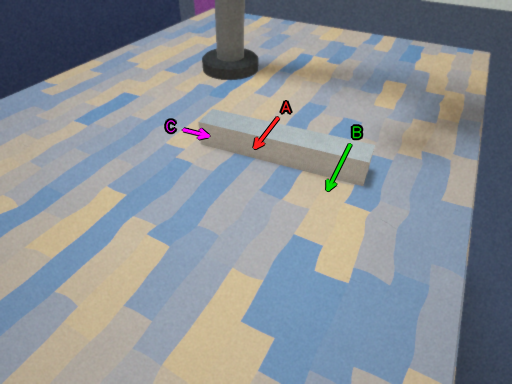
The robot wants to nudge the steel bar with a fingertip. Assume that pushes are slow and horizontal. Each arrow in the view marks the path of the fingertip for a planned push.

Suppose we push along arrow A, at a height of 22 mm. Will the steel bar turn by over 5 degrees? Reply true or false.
true
